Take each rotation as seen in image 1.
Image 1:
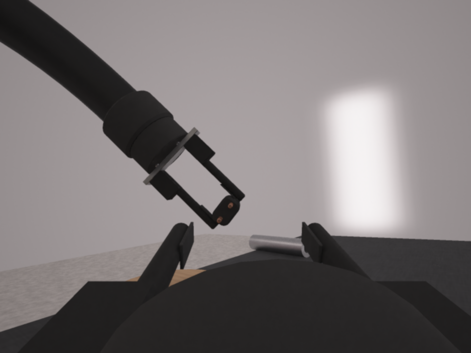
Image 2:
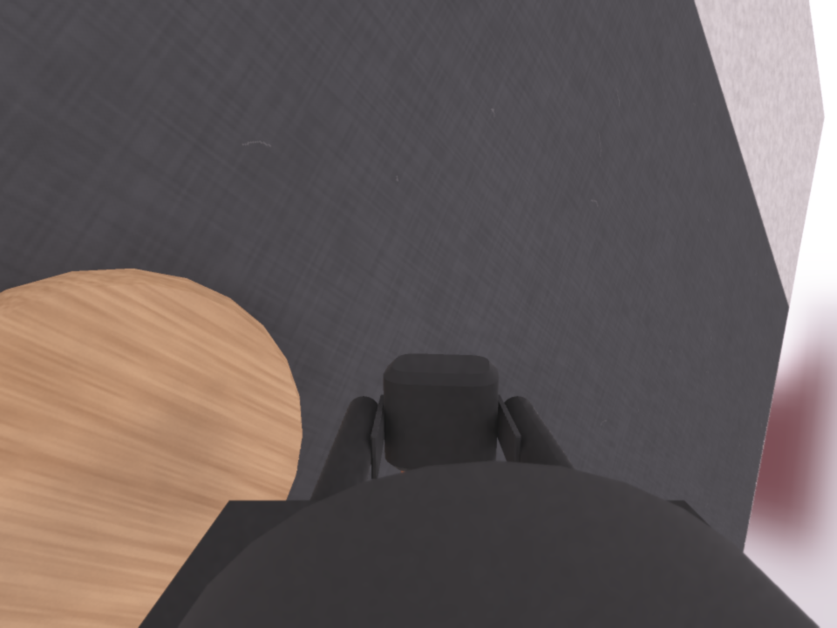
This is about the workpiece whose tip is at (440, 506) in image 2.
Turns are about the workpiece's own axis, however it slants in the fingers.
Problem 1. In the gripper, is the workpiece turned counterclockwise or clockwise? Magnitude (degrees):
Counterclockwise, 6 degrees

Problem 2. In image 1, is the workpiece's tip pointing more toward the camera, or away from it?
Toward
